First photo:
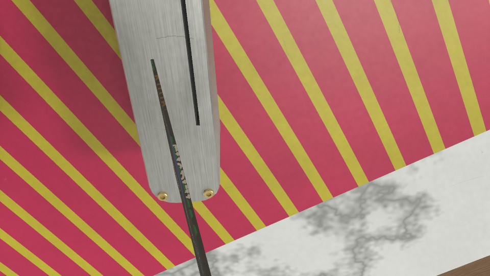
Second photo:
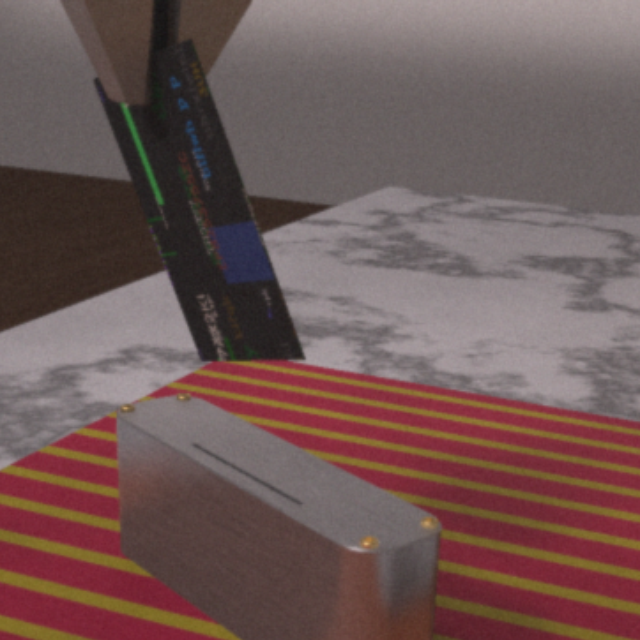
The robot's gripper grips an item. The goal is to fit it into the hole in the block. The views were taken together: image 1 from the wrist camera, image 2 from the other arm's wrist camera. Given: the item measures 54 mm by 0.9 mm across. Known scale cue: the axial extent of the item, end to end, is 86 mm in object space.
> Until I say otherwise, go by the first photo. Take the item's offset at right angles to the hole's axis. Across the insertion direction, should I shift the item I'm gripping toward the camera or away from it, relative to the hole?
I should shift it toward the camera.

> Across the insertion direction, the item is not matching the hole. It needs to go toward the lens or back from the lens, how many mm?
Toward the lens, 9.0 mm.

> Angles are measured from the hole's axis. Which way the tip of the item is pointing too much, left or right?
It points too much to the left.

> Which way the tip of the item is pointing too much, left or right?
It points too much to the left.

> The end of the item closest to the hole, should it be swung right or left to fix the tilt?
It should be swung right.

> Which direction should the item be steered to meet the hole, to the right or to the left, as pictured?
It should be steered to the right.

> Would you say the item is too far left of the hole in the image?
Yes

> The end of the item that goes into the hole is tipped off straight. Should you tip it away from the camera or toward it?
away

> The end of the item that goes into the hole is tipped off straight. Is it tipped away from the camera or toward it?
toward
